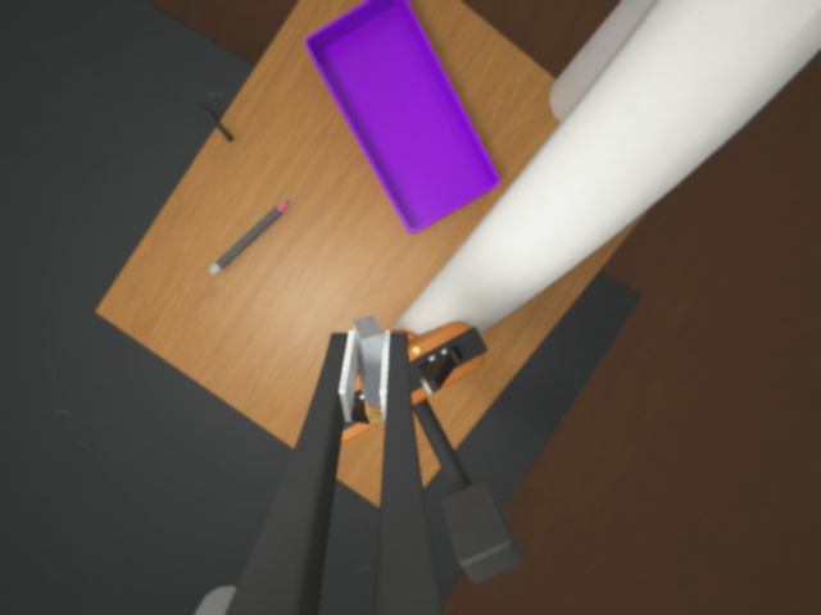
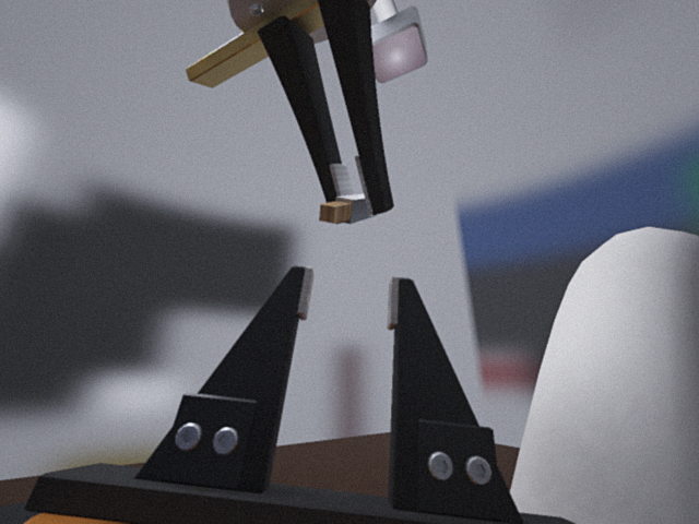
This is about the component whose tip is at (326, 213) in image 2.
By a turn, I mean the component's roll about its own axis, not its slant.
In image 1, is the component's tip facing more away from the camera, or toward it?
away
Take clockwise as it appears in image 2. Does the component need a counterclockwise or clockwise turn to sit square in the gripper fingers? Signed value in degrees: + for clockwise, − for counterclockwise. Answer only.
-23
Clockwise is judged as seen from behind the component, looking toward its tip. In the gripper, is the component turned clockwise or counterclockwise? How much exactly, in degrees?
counterclockwise, 23°
